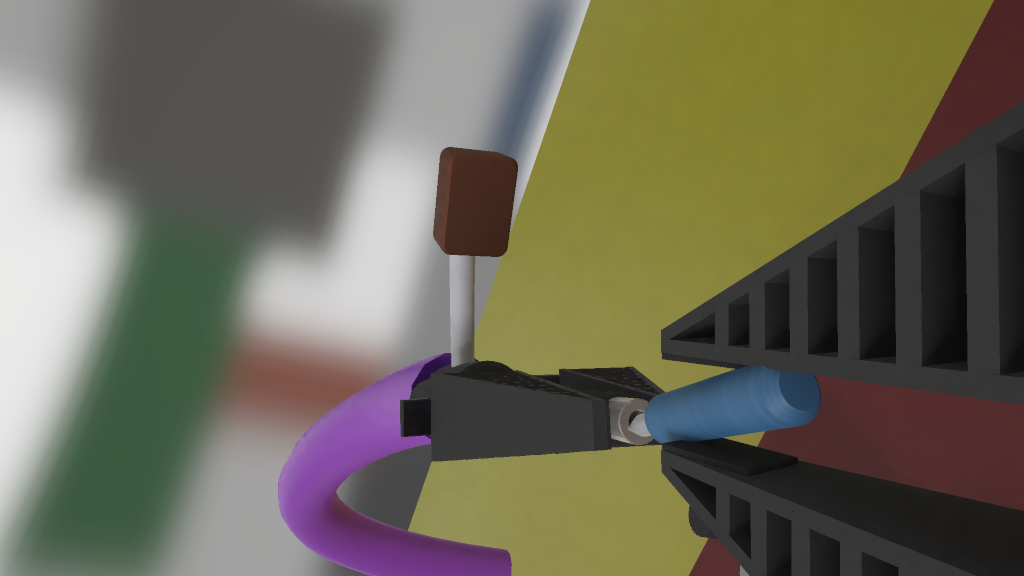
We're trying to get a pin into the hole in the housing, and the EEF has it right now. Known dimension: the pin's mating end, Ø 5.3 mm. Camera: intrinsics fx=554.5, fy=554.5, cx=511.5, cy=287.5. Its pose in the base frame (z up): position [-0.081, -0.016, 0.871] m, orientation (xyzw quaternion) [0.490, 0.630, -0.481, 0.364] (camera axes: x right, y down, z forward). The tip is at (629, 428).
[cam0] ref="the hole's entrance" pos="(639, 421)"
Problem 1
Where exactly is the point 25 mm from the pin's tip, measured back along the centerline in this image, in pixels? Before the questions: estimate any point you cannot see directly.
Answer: (679, 416)
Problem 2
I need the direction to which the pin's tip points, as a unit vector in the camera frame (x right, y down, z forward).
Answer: [-0.23, 0.34, 0.91]
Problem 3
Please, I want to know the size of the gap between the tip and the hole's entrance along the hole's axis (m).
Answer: 0.0167
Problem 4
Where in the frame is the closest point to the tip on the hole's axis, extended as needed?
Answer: (670, 427)
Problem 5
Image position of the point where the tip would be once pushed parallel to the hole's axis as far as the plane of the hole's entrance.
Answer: (602, 423)
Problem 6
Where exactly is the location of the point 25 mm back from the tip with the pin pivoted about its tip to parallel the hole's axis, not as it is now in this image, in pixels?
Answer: (683, 439)
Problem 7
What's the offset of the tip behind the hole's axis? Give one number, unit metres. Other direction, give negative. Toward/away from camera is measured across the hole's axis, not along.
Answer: -0.0113
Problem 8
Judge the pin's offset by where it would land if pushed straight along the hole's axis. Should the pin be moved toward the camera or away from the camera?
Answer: away from the camera
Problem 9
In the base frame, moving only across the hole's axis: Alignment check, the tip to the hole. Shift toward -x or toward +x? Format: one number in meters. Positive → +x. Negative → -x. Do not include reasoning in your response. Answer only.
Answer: -0.0026
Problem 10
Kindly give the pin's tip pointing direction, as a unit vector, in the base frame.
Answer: [0.37, -0.92, -0.12]
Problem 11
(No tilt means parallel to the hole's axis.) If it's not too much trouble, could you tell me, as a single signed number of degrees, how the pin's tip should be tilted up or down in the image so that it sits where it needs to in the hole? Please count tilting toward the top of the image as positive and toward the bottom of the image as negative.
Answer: +10°
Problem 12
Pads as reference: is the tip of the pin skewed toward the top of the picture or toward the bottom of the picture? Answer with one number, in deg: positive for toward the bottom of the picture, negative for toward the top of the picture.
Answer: 19
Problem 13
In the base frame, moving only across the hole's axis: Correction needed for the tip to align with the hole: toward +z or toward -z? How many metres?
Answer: 0.0112 m -z
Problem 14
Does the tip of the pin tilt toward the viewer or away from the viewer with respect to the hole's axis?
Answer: Away
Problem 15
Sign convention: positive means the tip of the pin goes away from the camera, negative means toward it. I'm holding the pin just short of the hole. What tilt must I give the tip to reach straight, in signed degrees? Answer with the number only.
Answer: -3
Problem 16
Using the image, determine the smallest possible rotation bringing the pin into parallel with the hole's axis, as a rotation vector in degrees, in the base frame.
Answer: [-3, 0, -10]
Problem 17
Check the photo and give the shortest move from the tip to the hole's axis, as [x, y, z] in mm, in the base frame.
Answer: [-2.6, 0.2, -11.2]
